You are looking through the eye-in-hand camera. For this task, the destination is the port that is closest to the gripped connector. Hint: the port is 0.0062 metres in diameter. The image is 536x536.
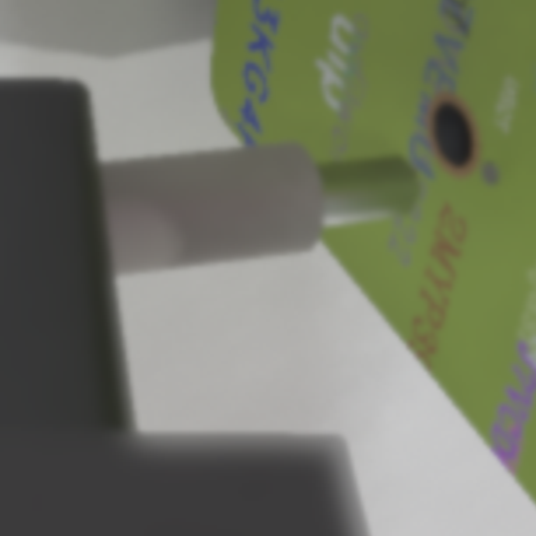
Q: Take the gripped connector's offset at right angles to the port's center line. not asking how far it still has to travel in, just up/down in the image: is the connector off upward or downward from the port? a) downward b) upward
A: a
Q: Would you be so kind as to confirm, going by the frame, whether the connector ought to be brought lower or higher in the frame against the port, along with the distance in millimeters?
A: Higher, 3.4 mm
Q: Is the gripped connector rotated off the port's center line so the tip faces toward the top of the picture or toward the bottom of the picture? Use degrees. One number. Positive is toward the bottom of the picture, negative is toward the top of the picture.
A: 6
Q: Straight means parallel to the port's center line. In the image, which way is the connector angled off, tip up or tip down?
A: Tip down
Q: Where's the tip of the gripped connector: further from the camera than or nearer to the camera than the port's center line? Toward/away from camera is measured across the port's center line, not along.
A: further
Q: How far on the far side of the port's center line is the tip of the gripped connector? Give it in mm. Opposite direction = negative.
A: 1.5
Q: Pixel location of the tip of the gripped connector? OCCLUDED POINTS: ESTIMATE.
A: (408, 184)
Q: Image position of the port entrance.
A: (453, 134)
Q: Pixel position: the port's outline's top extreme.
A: (444, 101)
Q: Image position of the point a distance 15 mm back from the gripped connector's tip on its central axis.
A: (256, 201)
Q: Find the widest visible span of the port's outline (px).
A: 68
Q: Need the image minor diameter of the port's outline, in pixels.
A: 39
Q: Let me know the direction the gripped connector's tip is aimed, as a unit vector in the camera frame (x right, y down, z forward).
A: [0.96, -0.08, 0.26]
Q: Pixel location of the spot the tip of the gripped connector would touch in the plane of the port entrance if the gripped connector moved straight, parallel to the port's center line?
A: (453, 173)
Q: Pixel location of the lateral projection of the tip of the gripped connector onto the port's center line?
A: (407, 144)
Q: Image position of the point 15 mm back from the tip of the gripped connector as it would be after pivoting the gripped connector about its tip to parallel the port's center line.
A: (261, 218)
